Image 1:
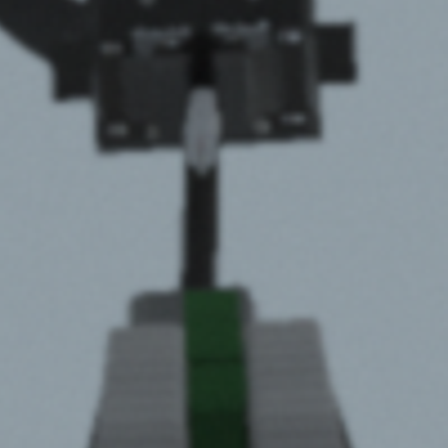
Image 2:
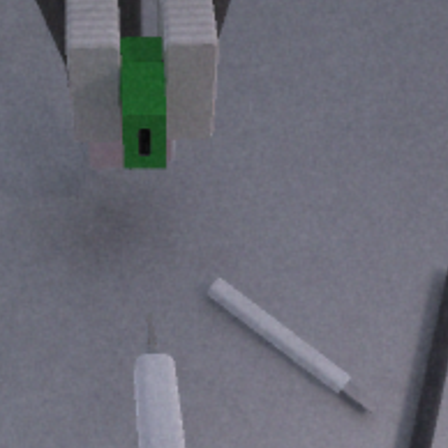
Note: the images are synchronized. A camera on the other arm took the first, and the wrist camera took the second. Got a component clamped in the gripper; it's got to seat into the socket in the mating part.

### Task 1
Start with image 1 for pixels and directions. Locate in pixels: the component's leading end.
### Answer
[201, 162]
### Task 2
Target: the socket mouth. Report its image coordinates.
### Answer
[211, 323]
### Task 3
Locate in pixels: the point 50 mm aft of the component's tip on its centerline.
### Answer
[202, 118]
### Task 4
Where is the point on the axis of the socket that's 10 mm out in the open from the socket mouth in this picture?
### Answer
[209, 284]
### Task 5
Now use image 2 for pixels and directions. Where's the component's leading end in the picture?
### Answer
[149, 324]
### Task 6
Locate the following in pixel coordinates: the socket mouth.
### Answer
[144, 142]
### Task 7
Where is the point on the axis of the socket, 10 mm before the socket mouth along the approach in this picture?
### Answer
[146, 179]
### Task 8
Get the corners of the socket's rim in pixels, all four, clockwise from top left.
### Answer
[139, 129], [149, 129], [149, 155], [139, 155]
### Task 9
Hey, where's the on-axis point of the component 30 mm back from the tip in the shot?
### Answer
[160, 433]
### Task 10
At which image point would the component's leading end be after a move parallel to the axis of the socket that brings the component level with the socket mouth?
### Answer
[143, 169]
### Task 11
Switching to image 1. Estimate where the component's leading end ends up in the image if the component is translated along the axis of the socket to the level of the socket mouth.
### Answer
[208, 289]
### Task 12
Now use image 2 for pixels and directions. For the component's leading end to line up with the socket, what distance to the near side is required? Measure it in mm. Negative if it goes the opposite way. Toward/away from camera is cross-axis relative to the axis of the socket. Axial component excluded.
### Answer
6
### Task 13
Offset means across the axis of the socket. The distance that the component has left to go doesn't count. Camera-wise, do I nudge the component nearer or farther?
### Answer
nearer
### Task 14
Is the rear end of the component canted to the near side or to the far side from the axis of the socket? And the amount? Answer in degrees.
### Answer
near side, 16.4 degrees
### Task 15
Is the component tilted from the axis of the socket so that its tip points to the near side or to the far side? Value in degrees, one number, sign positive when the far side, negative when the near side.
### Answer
16.4
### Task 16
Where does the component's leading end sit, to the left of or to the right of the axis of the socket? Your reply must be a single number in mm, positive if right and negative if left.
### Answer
0
